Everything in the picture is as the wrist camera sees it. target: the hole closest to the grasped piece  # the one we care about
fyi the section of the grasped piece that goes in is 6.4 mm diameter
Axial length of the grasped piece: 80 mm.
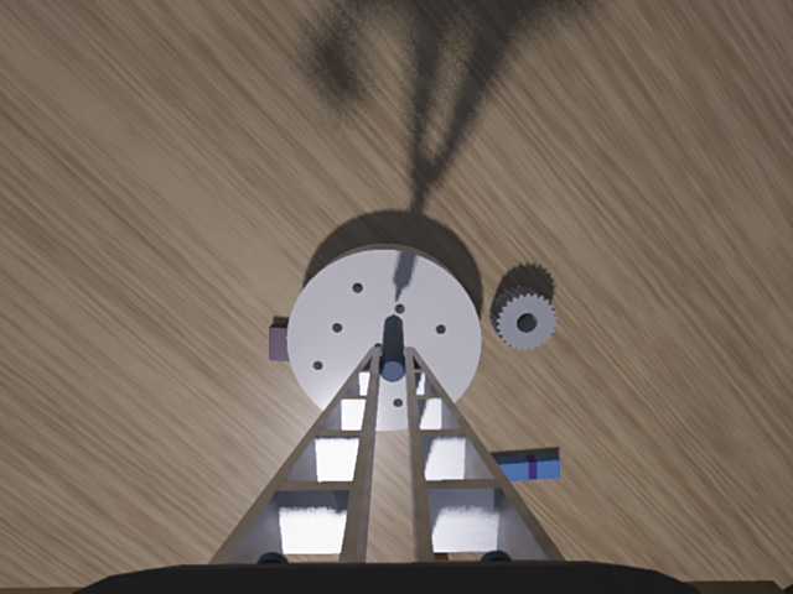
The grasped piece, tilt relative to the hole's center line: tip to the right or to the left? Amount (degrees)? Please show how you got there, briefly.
Tip at [393, 314]
50 mm back along its center line: [393, 344]
If it were straight, that would be at [393, 344]
The difference has a component of 0.0 px to the right
At about 2.01 px/mm, that's 0.0 / 2.01 = 0.0 mm
Its rear end leans asin(0.0 / 50) = 0° that way
Answer: 0°
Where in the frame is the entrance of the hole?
[399, 308]
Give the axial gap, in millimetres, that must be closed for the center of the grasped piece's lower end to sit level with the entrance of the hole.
Hard to tell from this far: about 0 to 15 mm. A closer look would settle it.
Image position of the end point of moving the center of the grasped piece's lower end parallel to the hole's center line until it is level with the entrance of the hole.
[393, 310]
